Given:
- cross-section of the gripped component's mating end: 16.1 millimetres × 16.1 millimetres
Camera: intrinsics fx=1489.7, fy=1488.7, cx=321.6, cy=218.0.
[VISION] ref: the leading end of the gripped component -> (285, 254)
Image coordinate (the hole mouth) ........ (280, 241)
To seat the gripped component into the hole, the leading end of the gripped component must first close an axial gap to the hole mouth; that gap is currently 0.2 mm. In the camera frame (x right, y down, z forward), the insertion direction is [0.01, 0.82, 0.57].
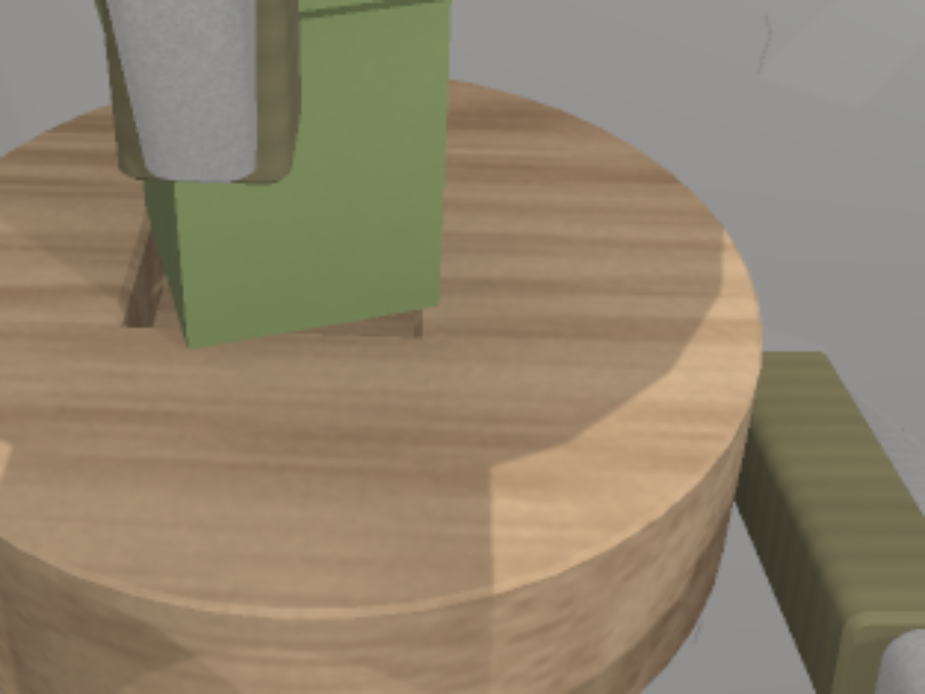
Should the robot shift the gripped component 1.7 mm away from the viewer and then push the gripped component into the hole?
Not yet. Turn the gripped component 19° clockwise, as seen from its tail end. Then make that move, and push it straight in.
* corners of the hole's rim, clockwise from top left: (167, 163), (419, 171), (413, 332), (120, 321)
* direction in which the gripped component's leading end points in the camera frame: [0.01, 0.82, 0.57]
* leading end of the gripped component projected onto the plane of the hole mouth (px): (285, 255)
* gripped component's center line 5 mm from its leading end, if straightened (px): (283, 191)
